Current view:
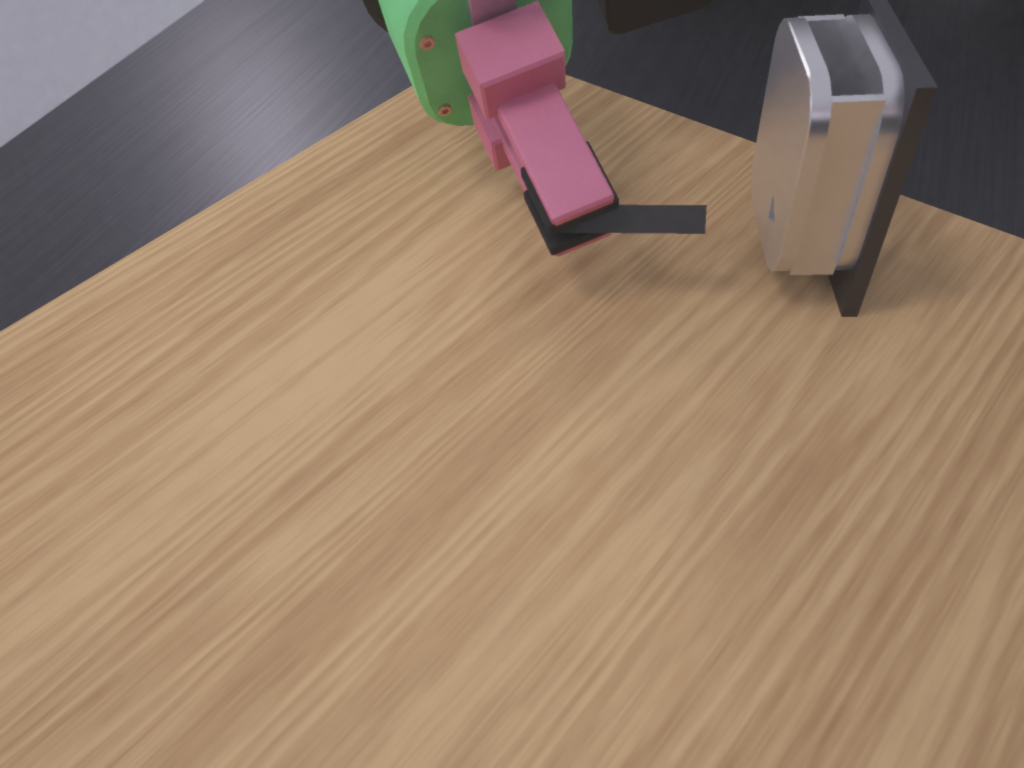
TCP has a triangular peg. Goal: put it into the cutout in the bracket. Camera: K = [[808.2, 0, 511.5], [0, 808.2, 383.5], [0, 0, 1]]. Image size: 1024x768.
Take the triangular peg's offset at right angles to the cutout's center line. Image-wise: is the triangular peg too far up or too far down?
Too far down
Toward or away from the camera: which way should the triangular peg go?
Away from the camera
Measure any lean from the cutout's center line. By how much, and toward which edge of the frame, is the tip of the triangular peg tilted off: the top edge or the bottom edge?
2° toward the bottom edge
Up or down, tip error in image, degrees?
Down 2°
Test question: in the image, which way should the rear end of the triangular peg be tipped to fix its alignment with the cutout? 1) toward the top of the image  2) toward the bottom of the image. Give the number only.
2
